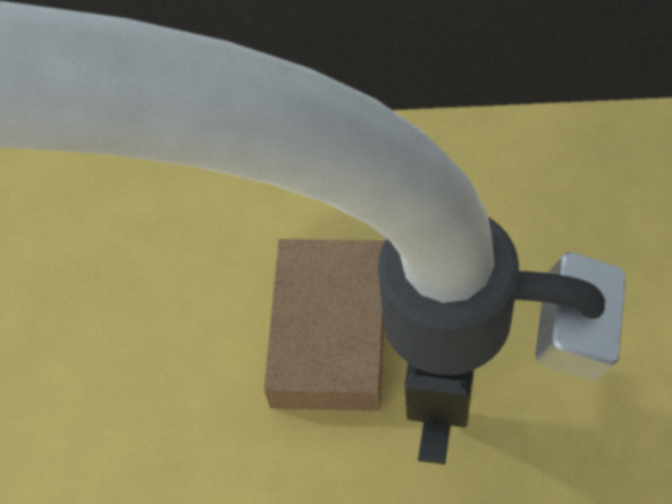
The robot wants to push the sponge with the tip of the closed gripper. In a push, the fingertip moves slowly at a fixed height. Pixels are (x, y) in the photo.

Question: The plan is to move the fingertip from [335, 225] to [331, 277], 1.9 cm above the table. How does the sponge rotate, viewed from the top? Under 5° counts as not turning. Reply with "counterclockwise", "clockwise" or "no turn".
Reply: no turn
